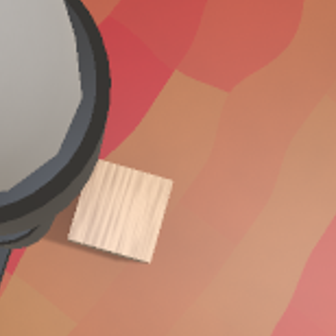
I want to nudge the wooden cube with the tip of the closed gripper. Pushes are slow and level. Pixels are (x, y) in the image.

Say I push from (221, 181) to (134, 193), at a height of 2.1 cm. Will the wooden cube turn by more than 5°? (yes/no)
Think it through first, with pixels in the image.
In the image, it goes mostly left.
The center of mass is at (118, 212).
The push's line passes above the center of mass.
Pushing left, above the center of mass, turns it counterclockwise.
Answer: yes
